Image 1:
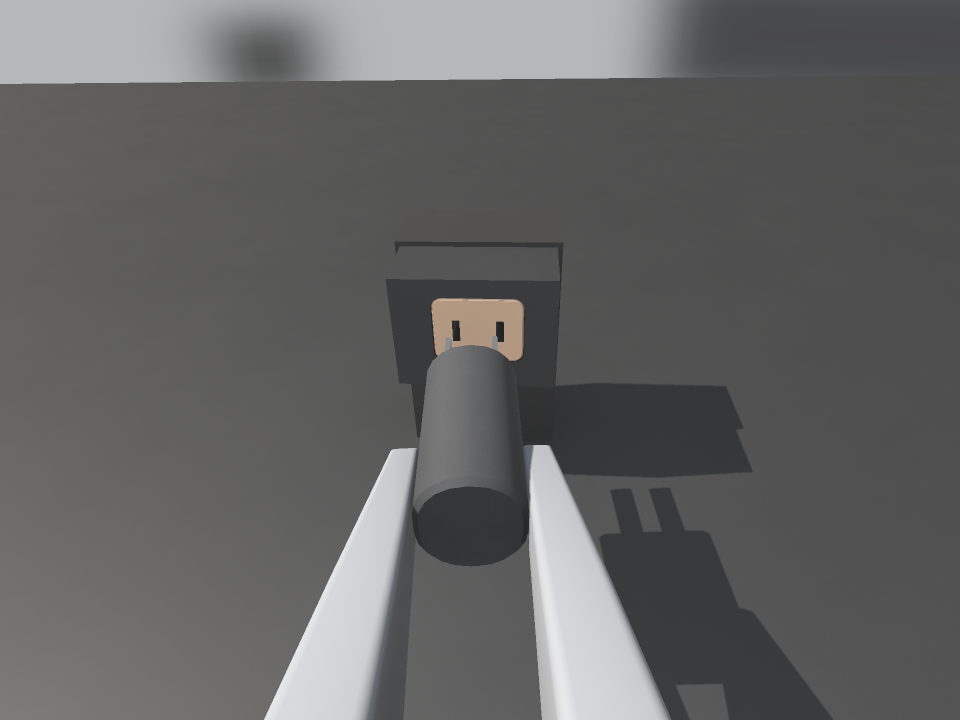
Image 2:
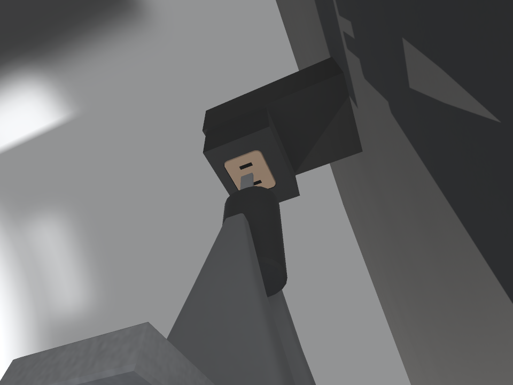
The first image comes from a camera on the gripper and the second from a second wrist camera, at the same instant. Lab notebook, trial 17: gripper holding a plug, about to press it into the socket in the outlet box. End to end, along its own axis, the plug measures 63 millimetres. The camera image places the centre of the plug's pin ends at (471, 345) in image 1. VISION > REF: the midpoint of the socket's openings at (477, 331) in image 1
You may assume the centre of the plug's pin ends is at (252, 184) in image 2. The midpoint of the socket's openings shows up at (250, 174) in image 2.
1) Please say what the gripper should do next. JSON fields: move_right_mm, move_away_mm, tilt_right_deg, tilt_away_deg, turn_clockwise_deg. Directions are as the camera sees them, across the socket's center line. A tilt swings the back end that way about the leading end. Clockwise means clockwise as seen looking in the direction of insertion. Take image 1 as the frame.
{"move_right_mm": 1.1, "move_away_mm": -0.2, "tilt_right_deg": -5, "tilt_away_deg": 1, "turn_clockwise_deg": 0}
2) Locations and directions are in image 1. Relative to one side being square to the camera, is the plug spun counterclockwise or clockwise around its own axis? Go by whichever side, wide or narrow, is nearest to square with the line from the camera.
counterclockwise
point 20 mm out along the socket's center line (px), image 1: (471, 372)
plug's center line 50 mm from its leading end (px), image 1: (471, 477)
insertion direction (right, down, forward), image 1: [0.08, -0.58, 0.81]
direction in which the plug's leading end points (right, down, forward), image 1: [-0.01, -0.57, 0.82]
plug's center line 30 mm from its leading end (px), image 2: (251, 222)
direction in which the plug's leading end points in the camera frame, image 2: [-0.01, -0.57, 0.82]
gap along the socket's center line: 7.4 mm
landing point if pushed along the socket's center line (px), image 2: (251, 176)
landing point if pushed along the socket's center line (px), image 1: (474, 331)
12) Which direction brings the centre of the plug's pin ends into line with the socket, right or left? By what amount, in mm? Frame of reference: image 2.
left, 0.5 mm
